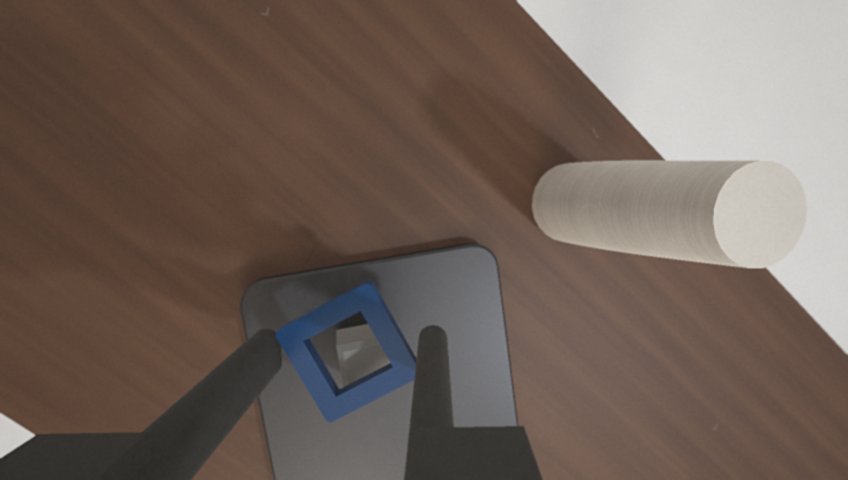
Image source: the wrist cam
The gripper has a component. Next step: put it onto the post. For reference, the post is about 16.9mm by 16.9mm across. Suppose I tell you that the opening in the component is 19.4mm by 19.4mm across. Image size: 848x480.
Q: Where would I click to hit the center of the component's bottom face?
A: (351, 348)
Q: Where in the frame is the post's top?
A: (367, 367)
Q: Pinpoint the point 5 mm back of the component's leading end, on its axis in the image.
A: (348, 354)
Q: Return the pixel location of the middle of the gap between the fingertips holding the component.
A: (350, 350)
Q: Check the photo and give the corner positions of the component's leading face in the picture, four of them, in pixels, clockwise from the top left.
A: (279, 327), (371, 278), (422, 368), (331, 415)
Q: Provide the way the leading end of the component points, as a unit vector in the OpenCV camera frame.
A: [0.02, -0.13, 0.99]
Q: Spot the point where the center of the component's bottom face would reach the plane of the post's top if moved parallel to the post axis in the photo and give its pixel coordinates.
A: (350, 344)
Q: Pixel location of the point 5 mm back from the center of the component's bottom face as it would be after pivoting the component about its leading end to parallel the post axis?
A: (351, 353)
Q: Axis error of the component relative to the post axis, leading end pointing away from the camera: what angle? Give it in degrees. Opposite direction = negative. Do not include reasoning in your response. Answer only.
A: 0
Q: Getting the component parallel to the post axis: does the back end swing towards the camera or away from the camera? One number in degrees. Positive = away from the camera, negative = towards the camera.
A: 0
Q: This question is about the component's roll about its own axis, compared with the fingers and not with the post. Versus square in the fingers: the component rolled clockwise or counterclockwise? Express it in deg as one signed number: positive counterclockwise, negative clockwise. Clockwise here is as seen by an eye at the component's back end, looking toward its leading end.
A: 27
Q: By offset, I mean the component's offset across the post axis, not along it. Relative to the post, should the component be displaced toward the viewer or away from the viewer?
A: Away from the viewer
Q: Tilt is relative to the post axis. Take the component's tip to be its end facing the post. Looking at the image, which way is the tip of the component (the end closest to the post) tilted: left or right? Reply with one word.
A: right
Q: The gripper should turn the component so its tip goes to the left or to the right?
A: So the tip goes to the left.
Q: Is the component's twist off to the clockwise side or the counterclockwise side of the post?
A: counterclockwise
